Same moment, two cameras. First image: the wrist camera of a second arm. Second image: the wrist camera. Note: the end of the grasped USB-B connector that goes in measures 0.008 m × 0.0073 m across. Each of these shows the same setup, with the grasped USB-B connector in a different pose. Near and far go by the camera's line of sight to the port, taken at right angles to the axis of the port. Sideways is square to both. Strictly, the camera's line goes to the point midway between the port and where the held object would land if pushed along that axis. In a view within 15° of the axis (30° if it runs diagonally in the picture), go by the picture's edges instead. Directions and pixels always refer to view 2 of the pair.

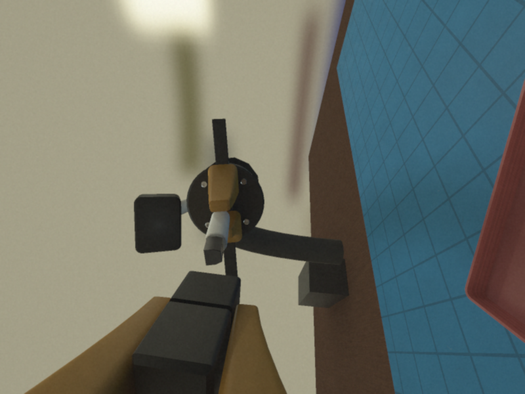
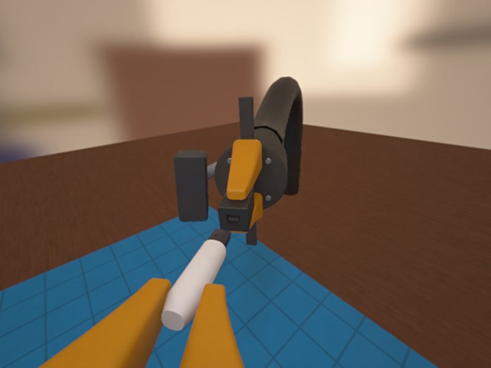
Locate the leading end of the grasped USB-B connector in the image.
(222, 236)

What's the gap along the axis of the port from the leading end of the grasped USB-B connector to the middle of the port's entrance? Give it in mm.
23.3 mm

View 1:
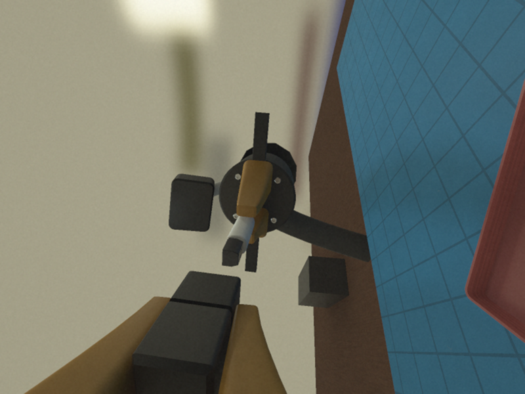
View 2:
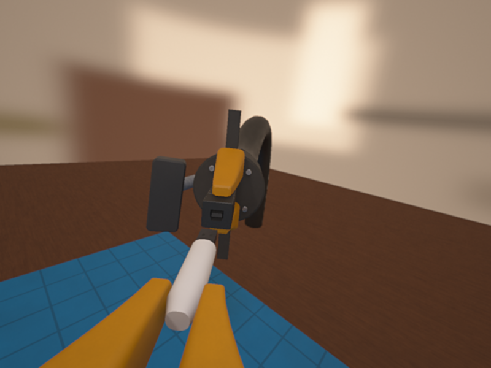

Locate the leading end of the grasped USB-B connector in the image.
(209, 235)

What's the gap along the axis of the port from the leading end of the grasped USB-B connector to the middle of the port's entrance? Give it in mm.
23.3 mm

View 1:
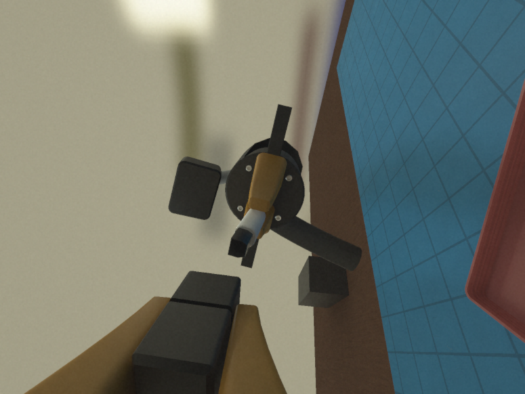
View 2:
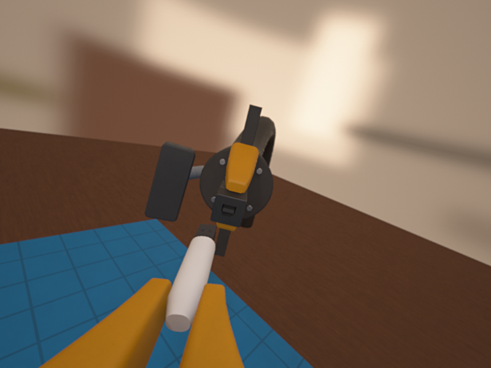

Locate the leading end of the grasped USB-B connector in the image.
(208, 230)

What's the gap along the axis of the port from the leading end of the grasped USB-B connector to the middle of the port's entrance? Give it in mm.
20.1 mm

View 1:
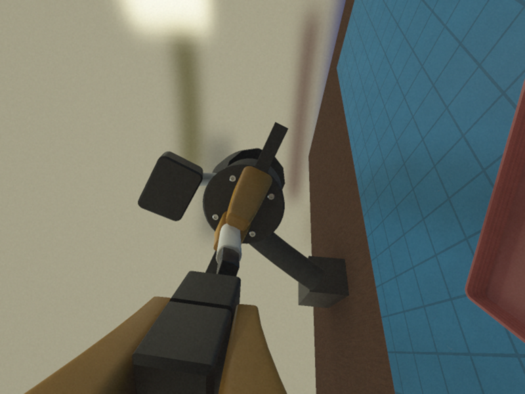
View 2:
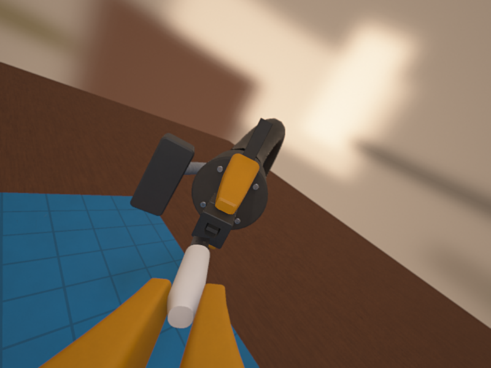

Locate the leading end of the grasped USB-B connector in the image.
(200, 243)

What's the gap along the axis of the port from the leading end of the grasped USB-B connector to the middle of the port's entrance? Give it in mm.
11.1 mm
